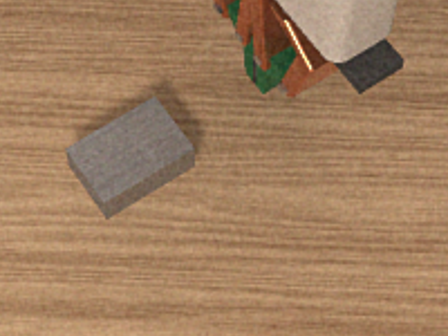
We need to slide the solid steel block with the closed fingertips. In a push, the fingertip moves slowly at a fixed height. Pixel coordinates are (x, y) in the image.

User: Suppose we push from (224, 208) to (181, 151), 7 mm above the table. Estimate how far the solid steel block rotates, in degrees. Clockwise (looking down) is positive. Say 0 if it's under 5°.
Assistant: -23

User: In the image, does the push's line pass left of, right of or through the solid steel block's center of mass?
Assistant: Right of it

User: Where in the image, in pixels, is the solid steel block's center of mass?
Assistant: (131, 157)

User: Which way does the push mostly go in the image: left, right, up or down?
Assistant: up
